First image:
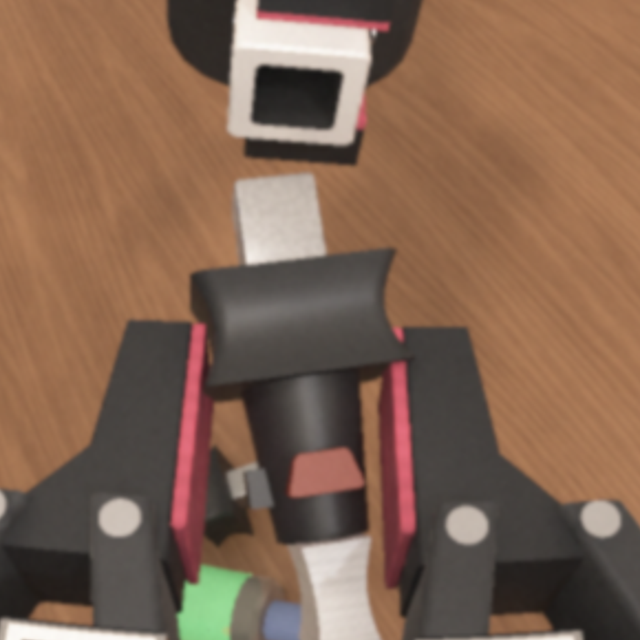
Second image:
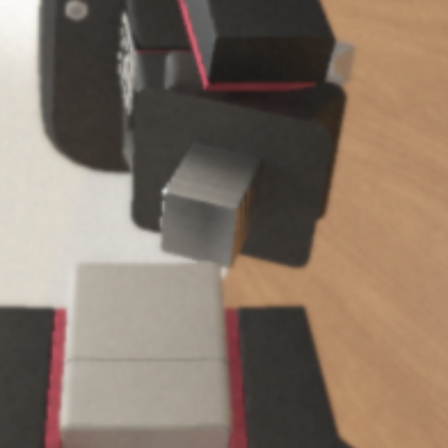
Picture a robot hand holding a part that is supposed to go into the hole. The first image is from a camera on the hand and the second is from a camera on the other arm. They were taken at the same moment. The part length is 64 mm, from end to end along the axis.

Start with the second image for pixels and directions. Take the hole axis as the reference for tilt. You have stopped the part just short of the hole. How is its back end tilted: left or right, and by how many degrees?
Right, 20°
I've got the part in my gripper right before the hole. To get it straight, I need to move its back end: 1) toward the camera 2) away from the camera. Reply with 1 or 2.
1
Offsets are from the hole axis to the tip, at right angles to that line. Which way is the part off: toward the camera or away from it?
Toward the camera, 2.4 mm.
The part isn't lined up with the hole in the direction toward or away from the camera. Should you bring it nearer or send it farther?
Farther
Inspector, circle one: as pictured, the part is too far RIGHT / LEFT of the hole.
Right
